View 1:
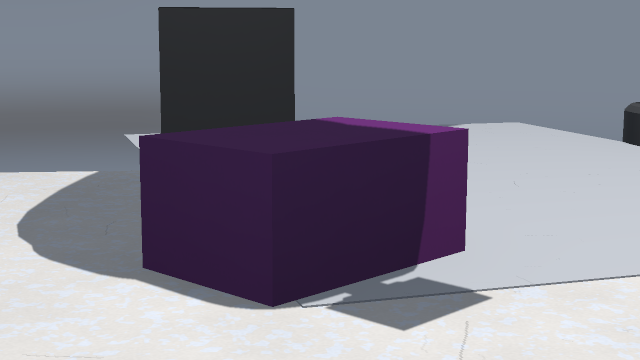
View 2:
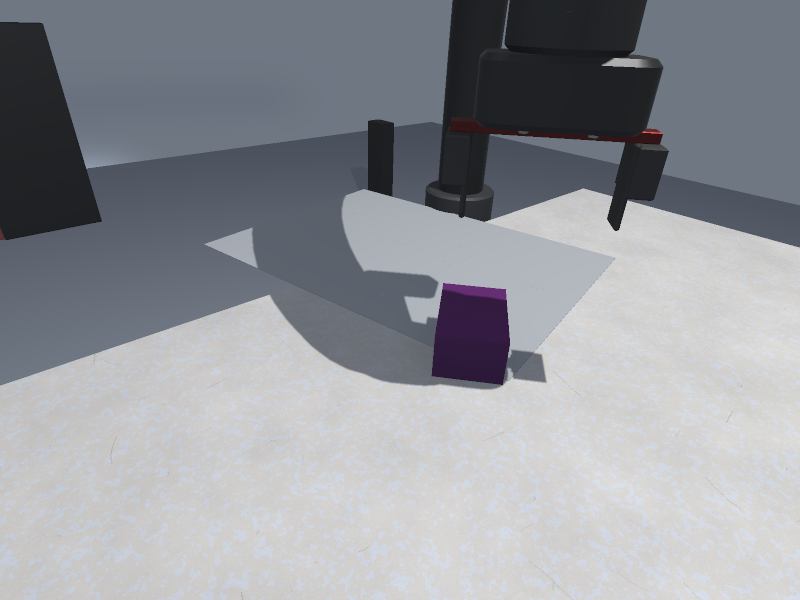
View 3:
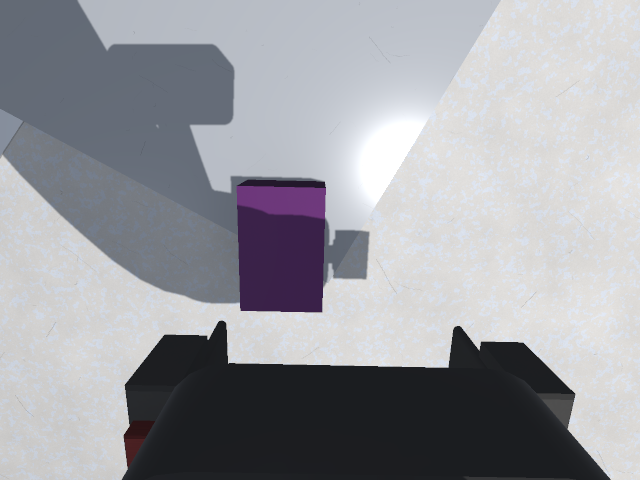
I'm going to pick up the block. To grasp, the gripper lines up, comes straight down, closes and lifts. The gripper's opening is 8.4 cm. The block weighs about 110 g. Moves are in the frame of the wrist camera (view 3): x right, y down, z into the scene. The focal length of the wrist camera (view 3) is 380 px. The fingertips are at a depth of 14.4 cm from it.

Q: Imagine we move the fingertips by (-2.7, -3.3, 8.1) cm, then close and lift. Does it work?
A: Yes
